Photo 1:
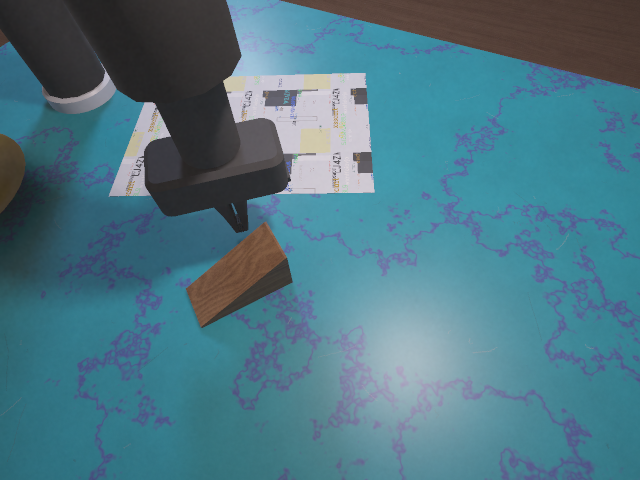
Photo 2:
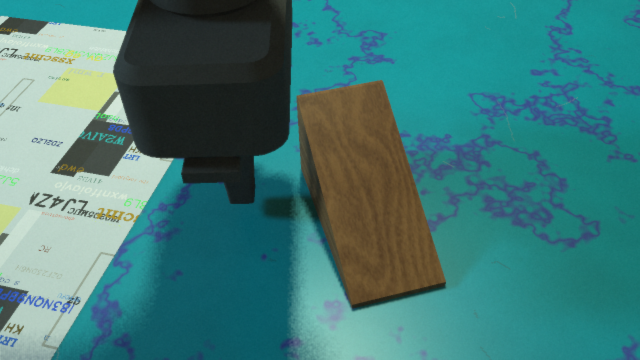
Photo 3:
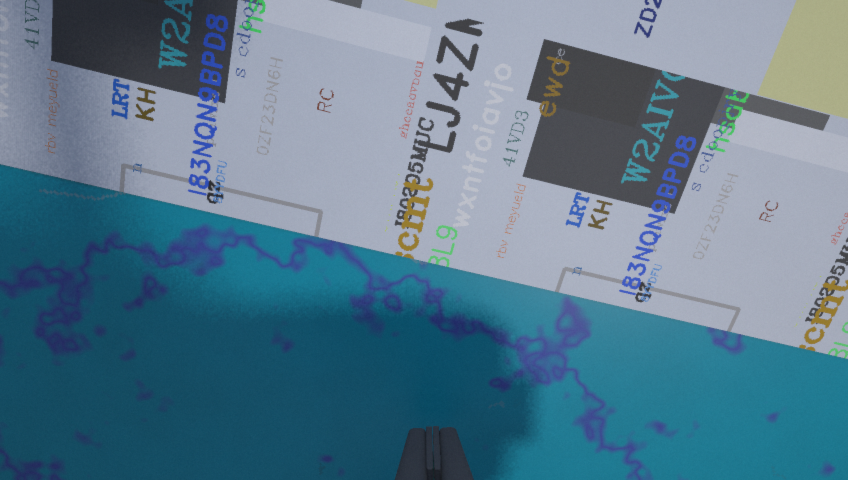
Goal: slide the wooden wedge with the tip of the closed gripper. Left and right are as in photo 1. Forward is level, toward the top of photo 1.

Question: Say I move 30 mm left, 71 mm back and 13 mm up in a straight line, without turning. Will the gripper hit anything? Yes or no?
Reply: Yes
